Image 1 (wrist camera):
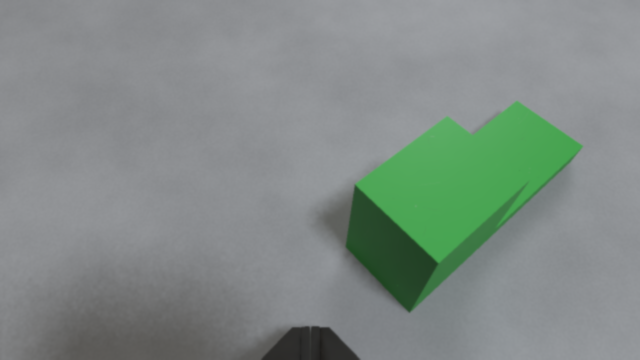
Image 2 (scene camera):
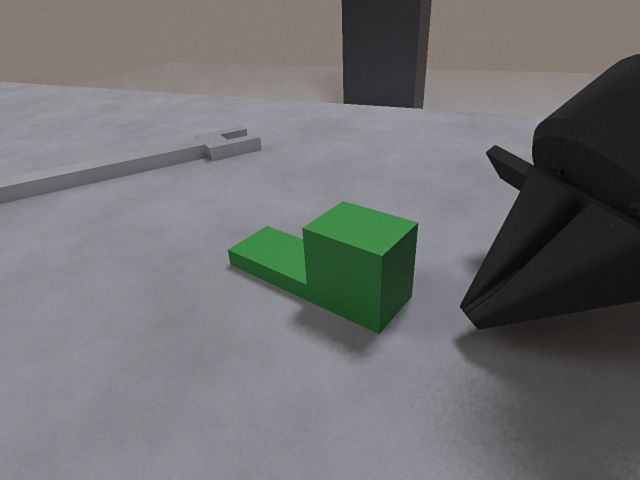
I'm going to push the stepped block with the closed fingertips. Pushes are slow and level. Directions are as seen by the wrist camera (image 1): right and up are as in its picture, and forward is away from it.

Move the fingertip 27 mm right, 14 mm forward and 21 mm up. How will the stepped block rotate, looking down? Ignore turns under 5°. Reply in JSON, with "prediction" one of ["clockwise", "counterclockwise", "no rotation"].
{"prediction": "no rotation"}

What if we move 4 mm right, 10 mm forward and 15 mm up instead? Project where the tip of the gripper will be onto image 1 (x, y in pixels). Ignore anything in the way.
(326, 270)
